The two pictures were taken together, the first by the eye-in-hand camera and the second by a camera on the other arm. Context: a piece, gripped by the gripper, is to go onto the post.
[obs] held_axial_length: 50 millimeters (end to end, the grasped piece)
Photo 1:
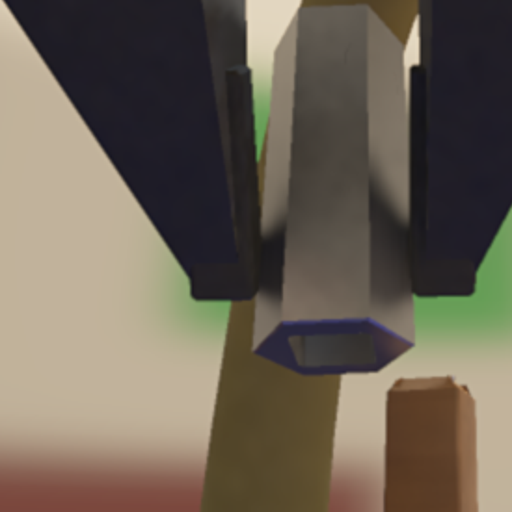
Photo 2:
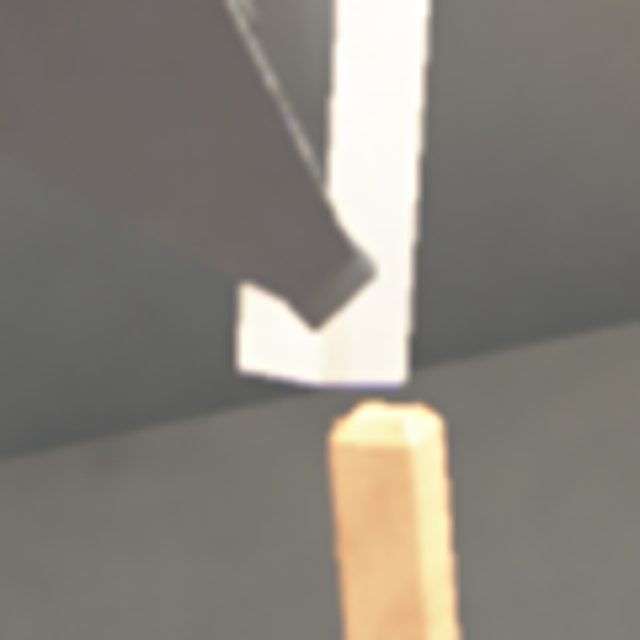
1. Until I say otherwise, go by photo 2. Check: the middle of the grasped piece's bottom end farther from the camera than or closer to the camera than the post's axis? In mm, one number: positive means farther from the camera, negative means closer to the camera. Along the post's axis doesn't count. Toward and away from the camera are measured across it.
12.3
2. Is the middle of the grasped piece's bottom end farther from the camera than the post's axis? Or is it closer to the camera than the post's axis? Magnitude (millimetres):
Farther, 12.3 mm
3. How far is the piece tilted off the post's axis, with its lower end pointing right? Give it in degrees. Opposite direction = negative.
-8
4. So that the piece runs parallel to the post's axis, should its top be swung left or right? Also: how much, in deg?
Left, 8 deg
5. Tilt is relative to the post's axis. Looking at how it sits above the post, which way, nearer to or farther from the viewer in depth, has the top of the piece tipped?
Away from the viewer
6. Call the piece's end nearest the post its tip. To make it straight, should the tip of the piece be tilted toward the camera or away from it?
The tip should be tilted 2° away from the camera.
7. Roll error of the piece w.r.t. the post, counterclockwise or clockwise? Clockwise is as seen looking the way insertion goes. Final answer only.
Counterclockwise
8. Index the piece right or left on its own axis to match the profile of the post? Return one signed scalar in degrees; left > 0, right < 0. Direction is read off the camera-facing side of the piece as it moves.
16
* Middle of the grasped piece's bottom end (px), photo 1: (333, 350)
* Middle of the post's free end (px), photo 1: (432, 381)
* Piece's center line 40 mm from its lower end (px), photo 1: (338, 98)
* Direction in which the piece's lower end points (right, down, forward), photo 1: [0.04, 0.87, -0.50]
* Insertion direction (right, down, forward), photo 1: [-0.01, 0.93, -0.38]
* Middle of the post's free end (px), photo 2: (383, 413)
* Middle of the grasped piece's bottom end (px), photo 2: (323, 369)
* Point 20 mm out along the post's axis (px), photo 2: (368, 219)
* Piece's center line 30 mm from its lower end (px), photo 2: (337, 82)
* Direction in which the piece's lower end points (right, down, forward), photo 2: [-0.10, 0.94, 0.31]
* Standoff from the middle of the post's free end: 2.5 mm
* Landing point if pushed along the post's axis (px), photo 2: (325, 391)
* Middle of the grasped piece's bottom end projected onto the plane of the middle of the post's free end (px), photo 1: (333, 370)
